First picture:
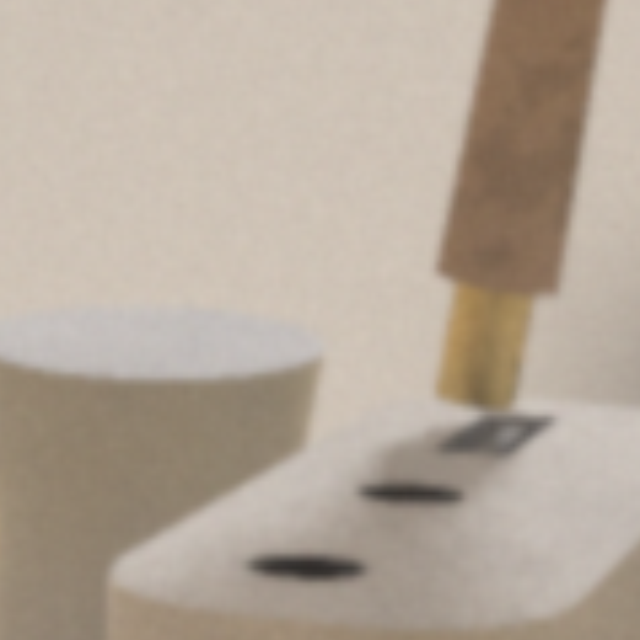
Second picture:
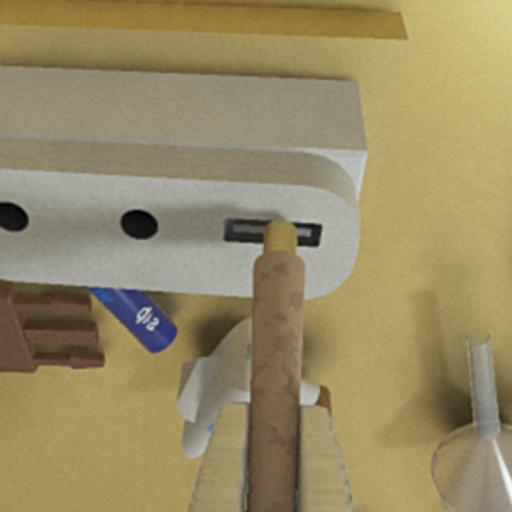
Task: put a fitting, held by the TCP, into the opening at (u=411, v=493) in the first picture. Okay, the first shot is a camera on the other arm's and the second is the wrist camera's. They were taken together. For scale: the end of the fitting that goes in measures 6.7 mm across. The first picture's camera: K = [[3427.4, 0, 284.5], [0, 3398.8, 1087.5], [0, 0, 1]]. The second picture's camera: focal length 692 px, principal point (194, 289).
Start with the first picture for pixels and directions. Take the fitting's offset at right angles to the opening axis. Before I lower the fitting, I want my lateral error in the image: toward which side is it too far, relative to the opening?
The right.
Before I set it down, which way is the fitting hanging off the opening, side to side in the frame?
Right
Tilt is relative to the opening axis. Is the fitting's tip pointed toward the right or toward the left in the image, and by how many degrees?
Toward the left, 7°
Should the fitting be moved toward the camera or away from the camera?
toward the camera
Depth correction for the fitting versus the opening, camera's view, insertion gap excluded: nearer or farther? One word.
nearer
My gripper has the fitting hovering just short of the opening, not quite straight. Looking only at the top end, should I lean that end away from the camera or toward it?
Away from the camera.
